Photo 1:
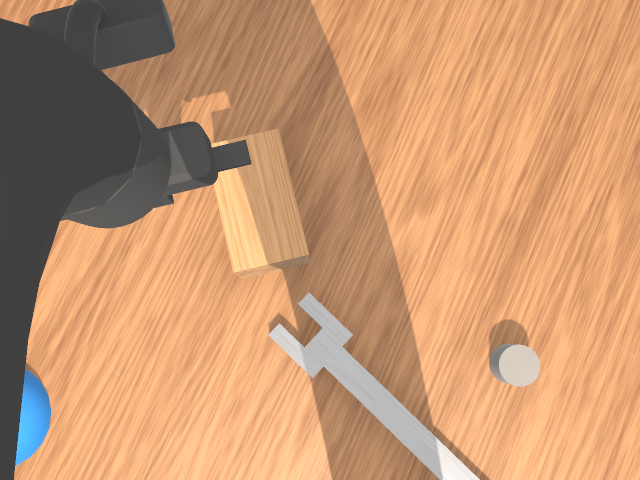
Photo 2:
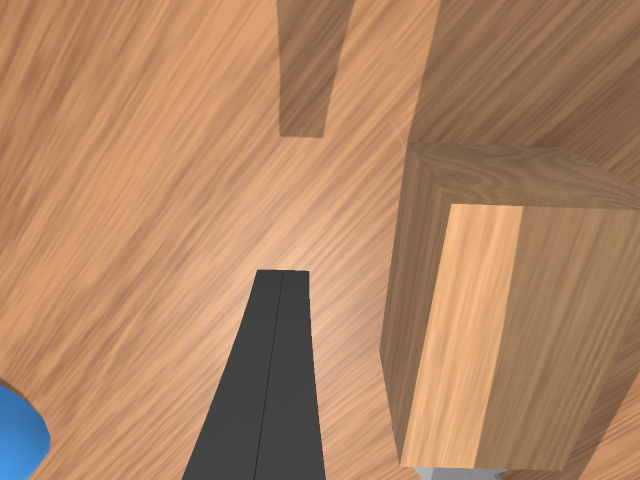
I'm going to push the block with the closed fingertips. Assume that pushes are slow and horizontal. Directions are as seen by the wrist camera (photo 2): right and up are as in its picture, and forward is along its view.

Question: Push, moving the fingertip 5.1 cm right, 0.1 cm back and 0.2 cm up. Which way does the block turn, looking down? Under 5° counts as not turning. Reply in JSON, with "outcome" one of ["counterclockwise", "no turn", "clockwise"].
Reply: {"outcome": "clockwise"}

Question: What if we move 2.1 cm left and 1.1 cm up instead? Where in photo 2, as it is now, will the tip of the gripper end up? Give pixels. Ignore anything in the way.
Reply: (205, 237)

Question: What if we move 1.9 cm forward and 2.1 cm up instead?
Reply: (289, 204)

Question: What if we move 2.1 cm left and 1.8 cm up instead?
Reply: (205, 211)
